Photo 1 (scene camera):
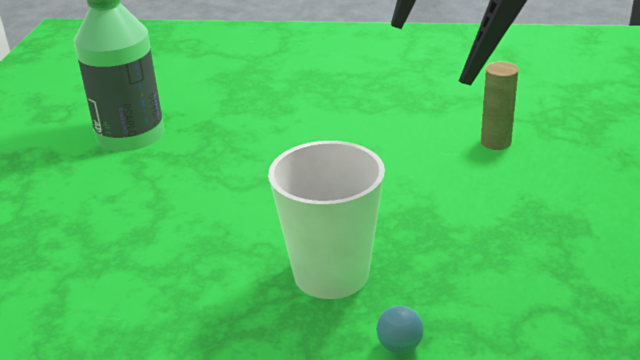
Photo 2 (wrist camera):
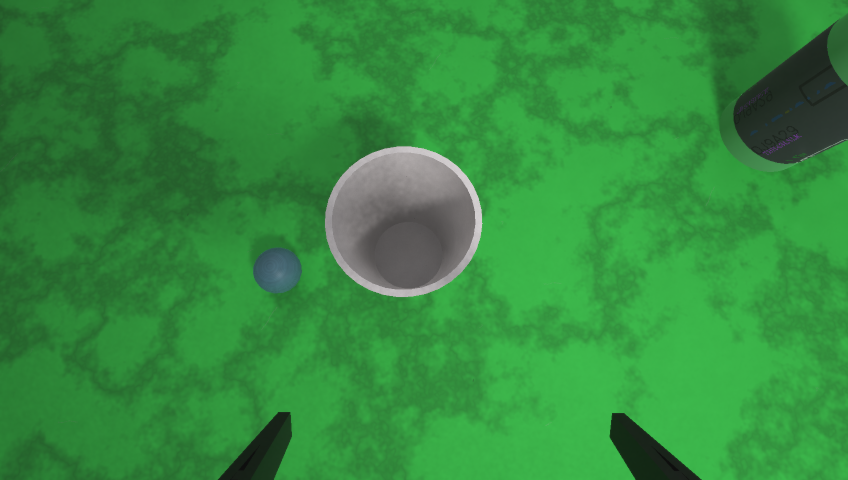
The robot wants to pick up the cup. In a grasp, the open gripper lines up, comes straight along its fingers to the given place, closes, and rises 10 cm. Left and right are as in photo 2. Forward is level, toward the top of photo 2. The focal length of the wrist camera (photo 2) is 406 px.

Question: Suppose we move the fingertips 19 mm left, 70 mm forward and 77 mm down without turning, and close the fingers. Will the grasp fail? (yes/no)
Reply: no
